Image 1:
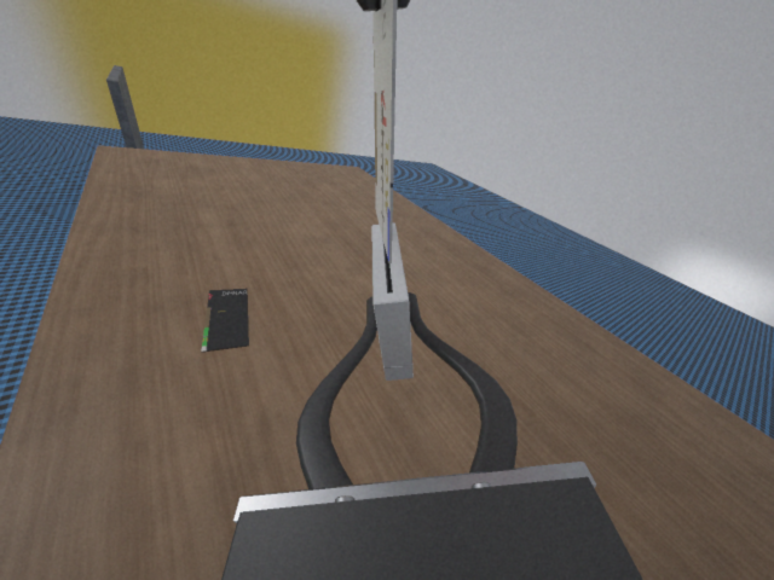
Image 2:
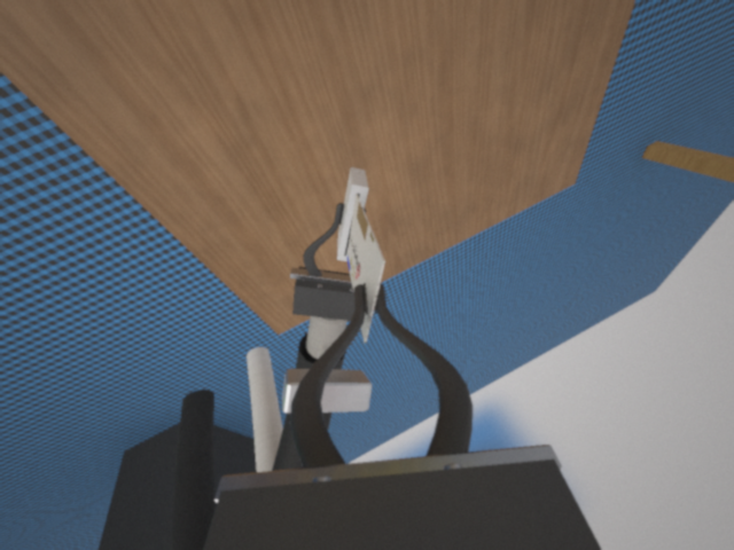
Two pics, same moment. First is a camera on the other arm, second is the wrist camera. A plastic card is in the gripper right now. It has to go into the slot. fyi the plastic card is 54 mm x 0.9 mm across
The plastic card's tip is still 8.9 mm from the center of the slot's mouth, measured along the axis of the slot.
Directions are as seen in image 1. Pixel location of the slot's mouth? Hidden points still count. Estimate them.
(386, 254)
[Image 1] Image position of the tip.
(382, 232)
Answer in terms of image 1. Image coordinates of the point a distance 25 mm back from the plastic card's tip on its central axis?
(382, 170)
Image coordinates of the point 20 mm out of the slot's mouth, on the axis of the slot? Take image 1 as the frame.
(381, 210)
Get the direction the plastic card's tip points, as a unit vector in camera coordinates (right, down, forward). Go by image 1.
[-0.01, 0.82, 0.58]
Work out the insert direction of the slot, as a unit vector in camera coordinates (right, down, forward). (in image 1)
[0.09, 0.79, 0.61]
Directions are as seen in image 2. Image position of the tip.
(351, 228)
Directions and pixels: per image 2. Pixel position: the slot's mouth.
(351, 227)
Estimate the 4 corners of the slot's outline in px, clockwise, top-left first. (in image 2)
(357, 193), (360, 194), (346, 256), (344, 255)
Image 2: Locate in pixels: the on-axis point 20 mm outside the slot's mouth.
(351, 239)
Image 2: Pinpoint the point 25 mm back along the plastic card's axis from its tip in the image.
(356, 245)
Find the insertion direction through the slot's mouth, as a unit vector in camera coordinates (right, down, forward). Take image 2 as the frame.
[-0.06, -0.61, 0.79]
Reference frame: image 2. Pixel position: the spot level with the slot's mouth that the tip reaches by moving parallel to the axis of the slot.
(351, 223)
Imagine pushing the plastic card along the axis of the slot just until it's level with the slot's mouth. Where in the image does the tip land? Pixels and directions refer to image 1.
(384, 250)
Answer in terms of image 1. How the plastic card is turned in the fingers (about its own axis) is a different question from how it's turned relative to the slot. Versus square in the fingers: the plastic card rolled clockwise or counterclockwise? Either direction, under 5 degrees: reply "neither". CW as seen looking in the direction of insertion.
clockwise
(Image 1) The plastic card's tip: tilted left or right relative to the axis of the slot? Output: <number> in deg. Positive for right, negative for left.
-6
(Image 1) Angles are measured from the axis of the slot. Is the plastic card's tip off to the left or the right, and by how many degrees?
The left, 6°
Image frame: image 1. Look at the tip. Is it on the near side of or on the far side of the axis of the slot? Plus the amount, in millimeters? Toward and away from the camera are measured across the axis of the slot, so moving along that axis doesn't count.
far side, 3.2 mm
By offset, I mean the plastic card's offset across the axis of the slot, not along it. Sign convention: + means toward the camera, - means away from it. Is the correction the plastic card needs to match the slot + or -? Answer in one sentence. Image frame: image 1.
The correction is +.
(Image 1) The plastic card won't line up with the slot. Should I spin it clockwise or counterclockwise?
Spin it 4° clockwise.
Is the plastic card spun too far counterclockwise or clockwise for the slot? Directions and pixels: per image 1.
Counterclockwise
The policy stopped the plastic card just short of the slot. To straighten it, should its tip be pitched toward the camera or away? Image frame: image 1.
Its tip should be pitched away from the camera.
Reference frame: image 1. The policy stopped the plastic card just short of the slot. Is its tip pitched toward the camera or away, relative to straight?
Its tip is pitched toward the camera.
